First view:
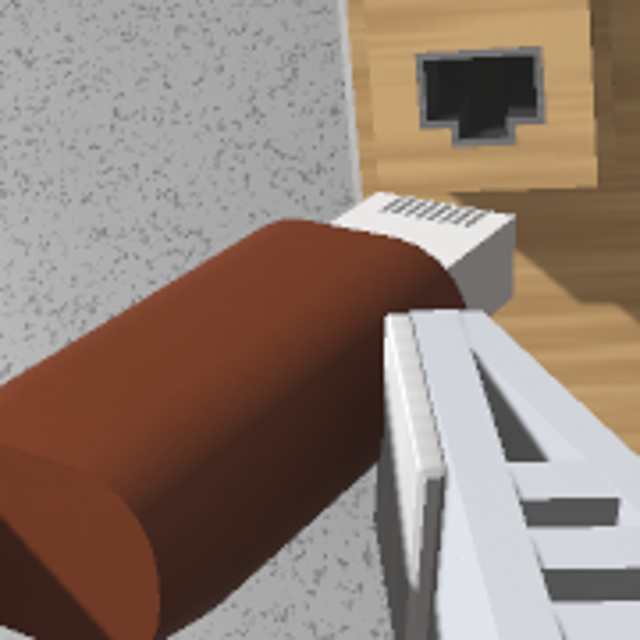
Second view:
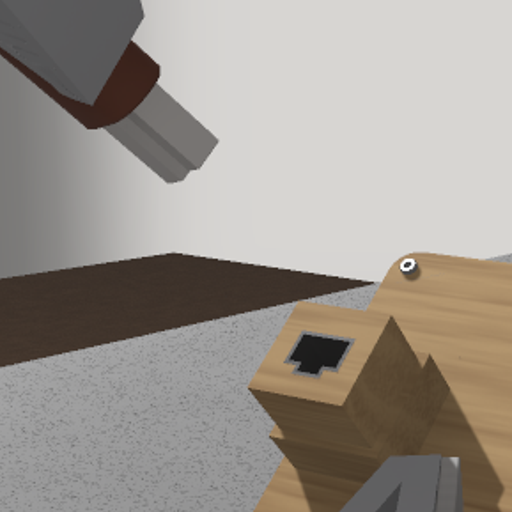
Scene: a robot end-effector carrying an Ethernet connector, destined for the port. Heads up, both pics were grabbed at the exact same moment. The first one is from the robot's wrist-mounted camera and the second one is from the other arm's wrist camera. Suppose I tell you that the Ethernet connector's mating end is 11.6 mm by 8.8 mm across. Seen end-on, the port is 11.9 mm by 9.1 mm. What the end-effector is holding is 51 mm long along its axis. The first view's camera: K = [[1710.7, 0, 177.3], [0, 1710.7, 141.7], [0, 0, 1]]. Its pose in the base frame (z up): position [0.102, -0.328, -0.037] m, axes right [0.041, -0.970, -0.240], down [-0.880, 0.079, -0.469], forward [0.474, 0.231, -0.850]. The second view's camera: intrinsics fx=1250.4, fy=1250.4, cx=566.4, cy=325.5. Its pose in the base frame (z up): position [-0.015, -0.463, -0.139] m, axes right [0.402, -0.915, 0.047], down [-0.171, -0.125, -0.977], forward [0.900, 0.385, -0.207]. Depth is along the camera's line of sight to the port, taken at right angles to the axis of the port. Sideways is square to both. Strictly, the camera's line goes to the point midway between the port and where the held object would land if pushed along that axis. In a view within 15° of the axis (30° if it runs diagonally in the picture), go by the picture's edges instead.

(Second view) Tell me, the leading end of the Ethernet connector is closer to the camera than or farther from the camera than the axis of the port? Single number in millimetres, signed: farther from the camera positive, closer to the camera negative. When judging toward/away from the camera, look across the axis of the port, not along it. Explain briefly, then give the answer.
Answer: The second view: tip at (193, 159), port at (319, 351)
The first view: tip at (446, 242), port at (480, 88)
Let g be the gap along the axis, d the offset away from the second view's camera, and s the offset to the right in the second view
s ≈ 0.8 mm
In the second view it looks 39.8 mm out along the axis: 0.72 g + 0.7 d = 39.8
In the first view it looks 0.8 mm across the axis (right is positive): -0.96 d + 0.29 s = 0.8
Solving: g = 55.9 mm, d = -0.6 mm
Answer: -0.6

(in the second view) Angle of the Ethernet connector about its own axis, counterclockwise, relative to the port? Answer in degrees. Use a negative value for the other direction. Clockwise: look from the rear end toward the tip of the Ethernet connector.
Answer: -5

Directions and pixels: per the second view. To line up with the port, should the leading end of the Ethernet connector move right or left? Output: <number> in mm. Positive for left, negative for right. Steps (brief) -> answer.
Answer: Tip at (193, 159), port at (319, 351)
Gap along the axis ≈ 56.0 mm
Pushed straight in, it lands at (324, 350)
Its miss has a component of 4.1 px right
Scale that way ≈ 4.89 px/mm
Offset = 4.1 / 4.89 = 0.8 mm
Answer: 0.8

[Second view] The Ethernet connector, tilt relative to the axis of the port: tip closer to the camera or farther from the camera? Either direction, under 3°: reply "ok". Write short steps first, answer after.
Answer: If it were straight, the Ethernet connector would be seen about 56° from end-on
It's seen about 73° from end-on
Its rear end leans 73 - 56 = 17° farther from the camera, so its tip points closer to the camera
Answer: closer

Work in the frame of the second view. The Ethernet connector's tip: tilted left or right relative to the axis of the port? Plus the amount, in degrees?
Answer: 14° right

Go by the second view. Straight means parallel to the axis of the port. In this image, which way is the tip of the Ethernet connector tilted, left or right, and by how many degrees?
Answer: Right, 14 degrees
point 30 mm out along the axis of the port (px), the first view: (459, 160)
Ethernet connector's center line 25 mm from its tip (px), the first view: (280, 364)
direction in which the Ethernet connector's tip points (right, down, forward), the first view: [0.56, -0.28, 0.78]
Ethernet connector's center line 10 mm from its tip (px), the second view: (148, 120)
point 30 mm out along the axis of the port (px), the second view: (254, 257)
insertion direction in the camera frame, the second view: [0.26, 0.61, 0.75]
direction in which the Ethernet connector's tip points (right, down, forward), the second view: [0.58, 0.59, 0.56]
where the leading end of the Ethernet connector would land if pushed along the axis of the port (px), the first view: (488, 84)

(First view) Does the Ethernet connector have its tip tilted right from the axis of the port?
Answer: yes

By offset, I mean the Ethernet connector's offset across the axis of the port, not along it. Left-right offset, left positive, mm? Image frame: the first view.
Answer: -0.9 mm
